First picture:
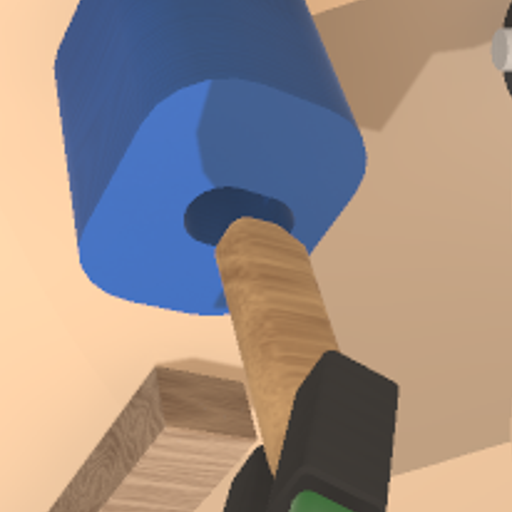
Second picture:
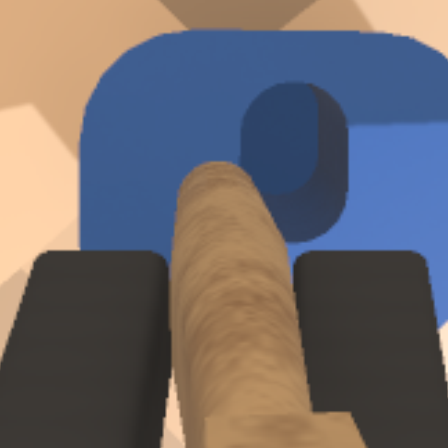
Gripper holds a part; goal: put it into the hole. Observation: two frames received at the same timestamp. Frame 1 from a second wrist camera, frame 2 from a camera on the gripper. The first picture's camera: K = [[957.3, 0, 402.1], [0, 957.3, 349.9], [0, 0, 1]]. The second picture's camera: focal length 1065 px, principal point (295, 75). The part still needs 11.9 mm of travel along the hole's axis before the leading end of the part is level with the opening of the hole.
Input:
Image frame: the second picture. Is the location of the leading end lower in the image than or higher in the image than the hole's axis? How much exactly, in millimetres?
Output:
4.4 mm lower
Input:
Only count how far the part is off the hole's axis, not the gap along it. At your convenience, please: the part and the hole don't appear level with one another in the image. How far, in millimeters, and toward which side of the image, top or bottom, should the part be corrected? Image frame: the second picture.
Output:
Toward the top, 4.4 mm
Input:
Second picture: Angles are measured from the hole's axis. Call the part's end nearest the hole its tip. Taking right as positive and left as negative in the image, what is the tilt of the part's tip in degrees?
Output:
-1.6°
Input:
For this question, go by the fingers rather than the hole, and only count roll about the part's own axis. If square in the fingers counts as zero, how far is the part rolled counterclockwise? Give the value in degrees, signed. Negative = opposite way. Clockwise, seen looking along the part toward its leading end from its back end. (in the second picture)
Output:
+0.2
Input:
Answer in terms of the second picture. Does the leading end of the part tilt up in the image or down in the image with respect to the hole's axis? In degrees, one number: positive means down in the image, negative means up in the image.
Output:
+1.5
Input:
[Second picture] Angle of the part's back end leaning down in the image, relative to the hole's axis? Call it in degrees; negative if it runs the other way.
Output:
-1.5
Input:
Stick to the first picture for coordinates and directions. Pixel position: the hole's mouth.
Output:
(240, 221)
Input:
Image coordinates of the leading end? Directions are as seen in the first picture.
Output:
(255, 232)
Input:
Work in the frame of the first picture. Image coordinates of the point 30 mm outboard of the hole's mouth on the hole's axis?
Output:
(284, 380)
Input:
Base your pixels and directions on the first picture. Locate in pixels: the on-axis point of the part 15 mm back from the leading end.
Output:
(280, 318)
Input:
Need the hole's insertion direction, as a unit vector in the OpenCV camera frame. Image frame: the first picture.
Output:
[-0.29, -0.76, 0.58]
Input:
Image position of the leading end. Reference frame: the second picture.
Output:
(216, 225)
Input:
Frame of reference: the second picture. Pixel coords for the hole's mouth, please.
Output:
(294, 162)
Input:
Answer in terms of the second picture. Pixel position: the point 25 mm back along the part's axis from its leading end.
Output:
(225, 278)
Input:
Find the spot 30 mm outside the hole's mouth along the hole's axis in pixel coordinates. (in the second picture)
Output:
(320, 208)
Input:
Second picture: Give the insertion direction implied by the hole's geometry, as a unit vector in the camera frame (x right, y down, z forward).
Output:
[-0.07, -0.04, 1.00]
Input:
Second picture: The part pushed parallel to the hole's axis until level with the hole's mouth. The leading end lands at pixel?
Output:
(217, 205)
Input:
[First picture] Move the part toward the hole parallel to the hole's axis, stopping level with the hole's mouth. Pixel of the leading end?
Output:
(238, 173)
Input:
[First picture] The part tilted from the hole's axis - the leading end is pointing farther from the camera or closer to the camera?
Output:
Closer
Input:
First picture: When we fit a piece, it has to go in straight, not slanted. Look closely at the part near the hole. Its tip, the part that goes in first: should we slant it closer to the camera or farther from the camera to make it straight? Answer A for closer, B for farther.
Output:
B
